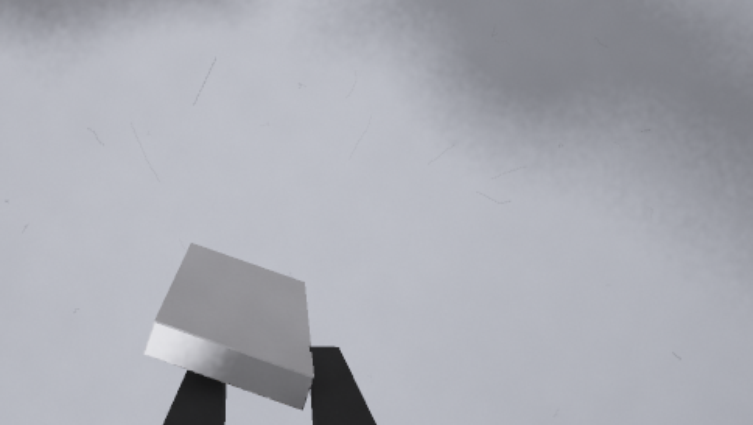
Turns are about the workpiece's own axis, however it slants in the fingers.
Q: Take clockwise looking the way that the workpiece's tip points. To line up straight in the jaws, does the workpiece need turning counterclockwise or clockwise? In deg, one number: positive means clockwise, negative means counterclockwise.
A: -20
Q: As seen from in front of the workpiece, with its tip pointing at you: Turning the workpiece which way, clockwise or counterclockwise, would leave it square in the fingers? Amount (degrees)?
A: 20 deg clockwise
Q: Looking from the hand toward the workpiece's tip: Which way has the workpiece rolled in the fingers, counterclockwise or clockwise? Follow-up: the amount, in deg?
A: 20 deg clockwise
